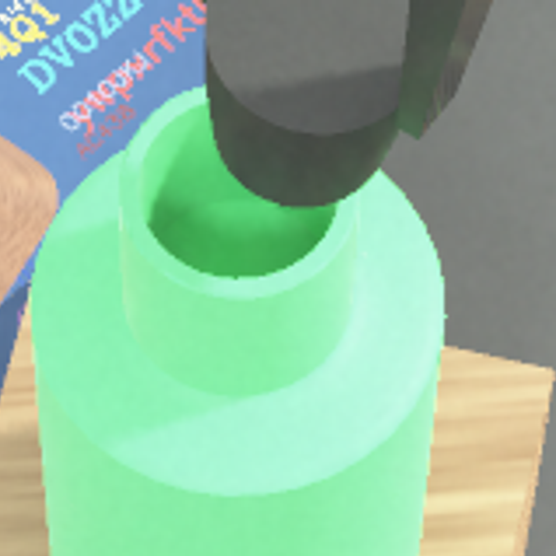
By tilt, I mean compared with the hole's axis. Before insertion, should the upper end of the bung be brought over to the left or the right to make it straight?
left
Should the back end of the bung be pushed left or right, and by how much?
Left, 3°
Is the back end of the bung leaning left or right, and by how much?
Right, 3°
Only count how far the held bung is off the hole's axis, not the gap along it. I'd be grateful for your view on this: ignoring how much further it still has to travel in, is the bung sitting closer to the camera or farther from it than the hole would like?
closer
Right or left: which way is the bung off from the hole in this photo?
It's off to the right.
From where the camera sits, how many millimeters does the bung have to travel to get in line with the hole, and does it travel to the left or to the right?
6.8 mm, to the left
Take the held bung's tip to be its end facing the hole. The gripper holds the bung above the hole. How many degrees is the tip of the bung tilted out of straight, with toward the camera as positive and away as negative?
-5°
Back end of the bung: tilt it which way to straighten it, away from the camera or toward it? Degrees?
Away from the camera, 5°
